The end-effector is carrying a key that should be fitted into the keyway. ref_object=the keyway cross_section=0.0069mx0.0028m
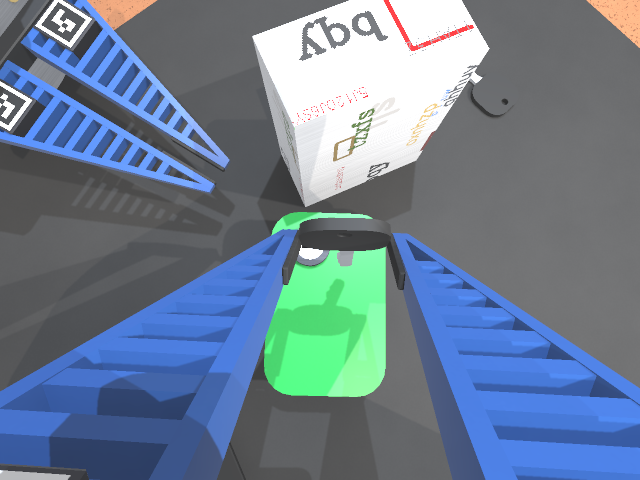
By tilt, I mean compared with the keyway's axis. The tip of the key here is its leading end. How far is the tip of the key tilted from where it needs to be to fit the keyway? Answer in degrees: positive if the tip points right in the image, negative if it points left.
+3°
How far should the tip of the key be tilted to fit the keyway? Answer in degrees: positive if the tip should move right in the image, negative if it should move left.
-3°
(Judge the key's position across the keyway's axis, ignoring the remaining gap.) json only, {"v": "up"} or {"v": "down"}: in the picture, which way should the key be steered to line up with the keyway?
{"v": "up"}
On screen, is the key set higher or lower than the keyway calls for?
lower
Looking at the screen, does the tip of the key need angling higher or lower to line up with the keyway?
Higher
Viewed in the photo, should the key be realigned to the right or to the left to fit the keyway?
Left
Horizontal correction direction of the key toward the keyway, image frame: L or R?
L
